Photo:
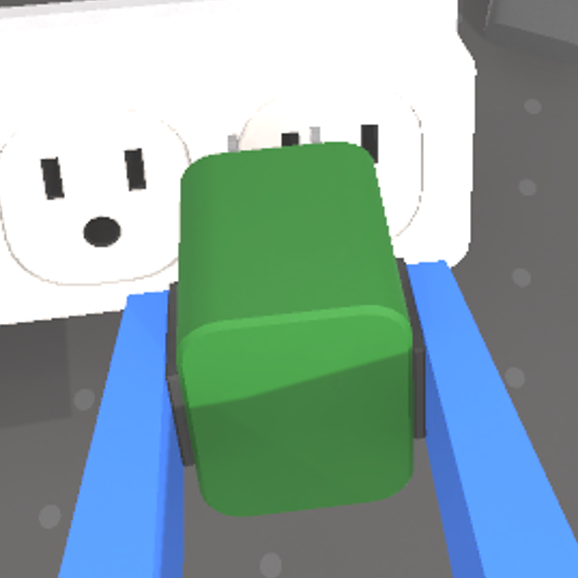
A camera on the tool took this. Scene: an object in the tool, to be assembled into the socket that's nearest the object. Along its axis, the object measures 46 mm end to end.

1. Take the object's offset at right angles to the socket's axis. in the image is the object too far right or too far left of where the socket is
too far left
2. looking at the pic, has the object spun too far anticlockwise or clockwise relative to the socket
anticlockwise
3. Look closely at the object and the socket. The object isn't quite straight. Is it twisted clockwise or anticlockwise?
anticlockwise
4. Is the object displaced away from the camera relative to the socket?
No
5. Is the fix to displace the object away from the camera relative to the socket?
Yes
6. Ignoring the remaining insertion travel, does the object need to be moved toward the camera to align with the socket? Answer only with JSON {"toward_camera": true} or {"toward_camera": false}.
{"toward_camera": false}
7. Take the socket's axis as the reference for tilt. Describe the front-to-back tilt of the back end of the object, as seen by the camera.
Leaning away from the camera
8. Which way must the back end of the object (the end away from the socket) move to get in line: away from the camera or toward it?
Toward it
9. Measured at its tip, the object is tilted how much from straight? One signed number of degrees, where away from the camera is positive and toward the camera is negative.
-6°
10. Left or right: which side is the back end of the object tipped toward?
Left
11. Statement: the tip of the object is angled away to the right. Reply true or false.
true
